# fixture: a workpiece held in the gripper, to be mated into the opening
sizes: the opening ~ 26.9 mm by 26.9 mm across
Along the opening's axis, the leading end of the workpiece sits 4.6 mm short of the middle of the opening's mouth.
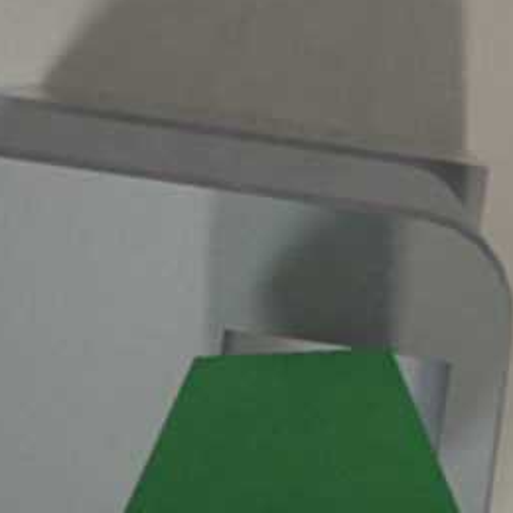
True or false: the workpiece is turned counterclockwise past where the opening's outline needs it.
True
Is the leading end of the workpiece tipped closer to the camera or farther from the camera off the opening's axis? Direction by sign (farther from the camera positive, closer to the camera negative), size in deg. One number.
7.6
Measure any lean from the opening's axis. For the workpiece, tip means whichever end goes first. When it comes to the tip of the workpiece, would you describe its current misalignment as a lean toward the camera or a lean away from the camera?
Away
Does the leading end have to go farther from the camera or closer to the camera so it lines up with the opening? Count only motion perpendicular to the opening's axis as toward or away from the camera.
Farther
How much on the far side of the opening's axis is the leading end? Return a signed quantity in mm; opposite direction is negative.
-3.7
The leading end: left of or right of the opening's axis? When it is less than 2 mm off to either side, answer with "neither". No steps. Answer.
Left
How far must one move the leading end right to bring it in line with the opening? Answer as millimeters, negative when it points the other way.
3.2
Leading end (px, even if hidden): [292, 454]
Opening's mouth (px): [320, 462]
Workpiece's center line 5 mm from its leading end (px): [292, 483]
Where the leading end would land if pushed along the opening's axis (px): [297, 426]
